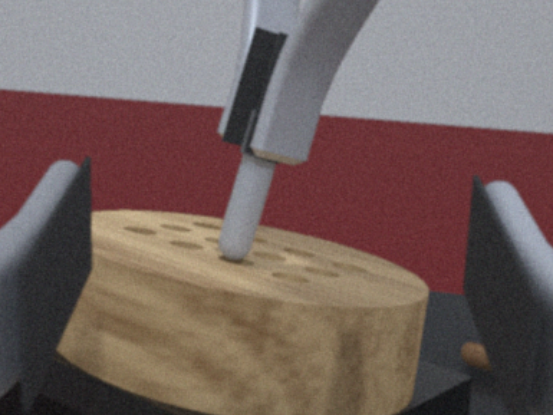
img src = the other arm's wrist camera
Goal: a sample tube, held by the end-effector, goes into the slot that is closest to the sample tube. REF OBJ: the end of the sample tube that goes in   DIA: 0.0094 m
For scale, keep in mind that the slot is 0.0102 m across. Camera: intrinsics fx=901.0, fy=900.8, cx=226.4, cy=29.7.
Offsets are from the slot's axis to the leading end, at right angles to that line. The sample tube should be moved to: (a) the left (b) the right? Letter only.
b

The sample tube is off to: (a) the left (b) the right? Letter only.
a

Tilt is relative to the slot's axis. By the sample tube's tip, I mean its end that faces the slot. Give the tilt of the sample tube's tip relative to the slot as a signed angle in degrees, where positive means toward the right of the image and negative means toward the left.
-7°

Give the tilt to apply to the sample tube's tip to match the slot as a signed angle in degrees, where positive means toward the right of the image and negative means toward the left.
+7°

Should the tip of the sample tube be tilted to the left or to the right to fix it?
The tip should be tilted to the right.
